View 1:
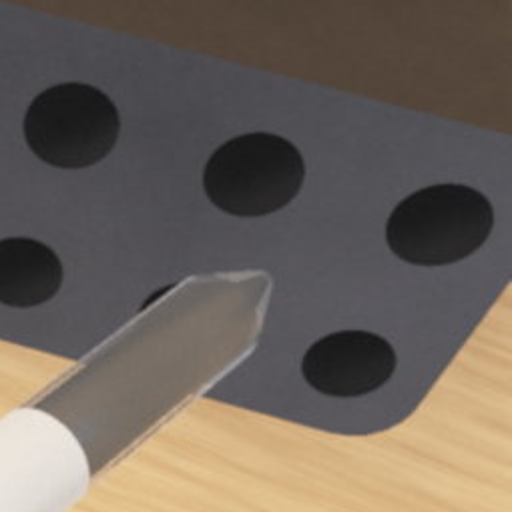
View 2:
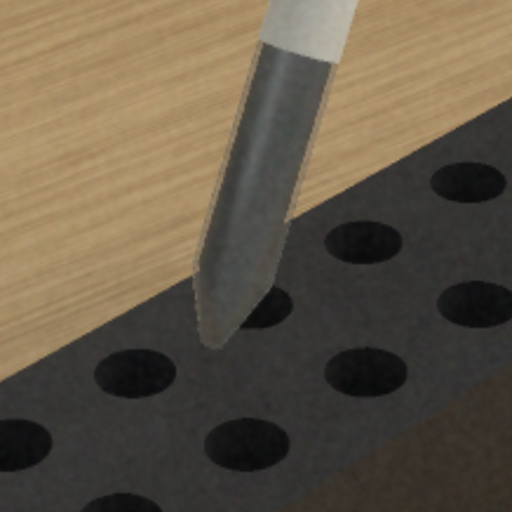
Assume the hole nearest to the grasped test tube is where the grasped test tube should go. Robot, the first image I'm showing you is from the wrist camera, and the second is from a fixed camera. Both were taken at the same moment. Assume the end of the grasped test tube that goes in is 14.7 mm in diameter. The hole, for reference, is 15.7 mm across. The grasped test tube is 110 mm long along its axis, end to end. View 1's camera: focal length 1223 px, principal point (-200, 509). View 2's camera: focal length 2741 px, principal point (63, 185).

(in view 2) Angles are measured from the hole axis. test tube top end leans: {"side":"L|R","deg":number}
{"side":"R","deg":19}
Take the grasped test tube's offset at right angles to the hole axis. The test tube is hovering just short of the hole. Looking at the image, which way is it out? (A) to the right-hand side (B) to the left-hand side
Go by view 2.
B
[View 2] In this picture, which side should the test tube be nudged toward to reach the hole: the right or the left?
It should be nudged toward the right.
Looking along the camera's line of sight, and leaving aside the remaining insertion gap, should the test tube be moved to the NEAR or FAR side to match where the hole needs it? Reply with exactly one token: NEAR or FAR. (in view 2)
NEAR
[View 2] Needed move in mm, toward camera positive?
1.2 mm
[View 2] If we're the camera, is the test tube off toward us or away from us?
away from us
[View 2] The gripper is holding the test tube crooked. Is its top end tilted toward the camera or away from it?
away
